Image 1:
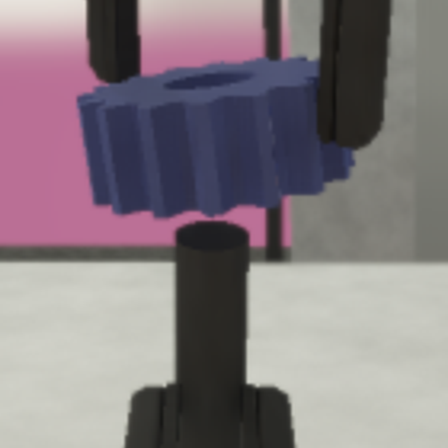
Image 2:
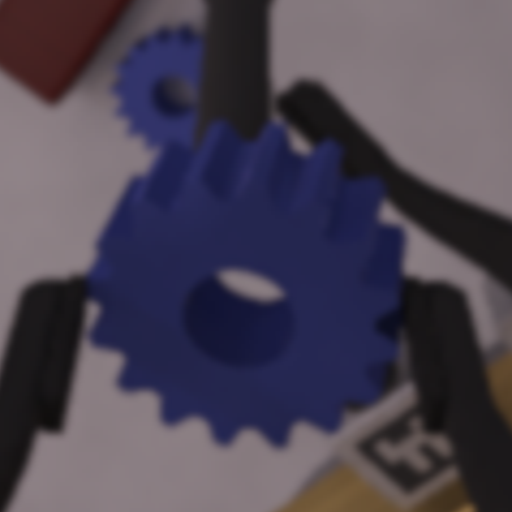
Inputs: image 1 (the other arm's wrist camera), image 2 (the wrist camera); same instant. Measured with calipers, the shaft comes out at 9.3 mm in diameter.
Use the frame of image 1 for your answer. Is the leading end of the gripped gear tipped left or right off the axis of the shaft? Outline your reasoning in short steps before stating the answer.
Leading end at (222, 178)
10 mm back along its center line: (211, 93)
If it were straight, that would be at (223, 95)
The difference has a component of 12.0 px left
At about 8.9 px/mm, that's 12.0 / 8.9 = 1.3 mm
Its rear end leans asin(1.3 / 10) = 7° that way, so its leading end points right
So: Right

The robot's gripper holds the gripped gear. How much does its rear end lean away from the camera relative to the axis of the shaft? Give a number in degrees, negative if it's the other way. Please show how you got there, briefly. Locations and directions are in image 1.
If it were straight, the gripped gear would be seen about 69° from end-on
It's seen about 76° from end-on
Its rear end leans 76 - 69 = 7° away from the camera, so its leading end points towards the camera
So: 7

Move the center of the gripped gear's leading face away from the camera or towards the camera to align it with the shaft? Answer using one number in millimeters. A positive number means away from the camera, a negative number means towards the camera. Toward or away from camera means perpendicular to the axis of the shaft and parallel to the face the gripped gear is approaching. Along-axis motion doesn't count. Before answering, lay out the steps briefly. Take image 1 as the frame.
Image 1: leading end at (222, 178), shaft at (211, 235)
Image 2: leading end at (260, 253), shaft at (231, 196)
Let g be the gap along the axis, d the offset away from image 1's camera, and s the offset to the right in image 1
s ≈ 1.2 mm
In image 1 it looks 6.5 mm out along the axis: 0.91 g + 0.41 d = 6.5
In image 2 it looks 5.6 mm out along the axis: 0.51 g - 0.63 d - 0.59 s = 5.6
Solving: g = 8.5 mm, d = -3.1 mm
So: 3.1
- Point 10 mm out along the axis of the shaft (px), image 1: (212, 157)
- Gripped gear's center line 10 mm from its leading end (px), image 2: (241, 311)
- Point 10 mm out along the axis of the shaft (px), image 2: (229, 248)
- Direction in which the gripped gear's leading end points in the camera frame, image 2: [0.15, -0.41, 0.90]
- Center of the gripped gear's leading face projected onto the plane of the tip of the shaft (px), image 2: (259, 209)
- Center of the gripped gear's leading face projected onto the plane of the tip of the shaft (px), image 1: (221, 246)

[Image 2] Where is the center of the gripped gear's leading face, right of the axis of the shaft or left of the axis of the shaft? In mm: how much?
Right, 3.0 mm

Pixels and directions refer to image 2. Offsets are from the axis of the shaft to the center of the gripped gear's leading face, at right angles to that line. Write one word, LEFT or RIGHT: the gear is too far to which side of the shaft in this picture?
RIGHT
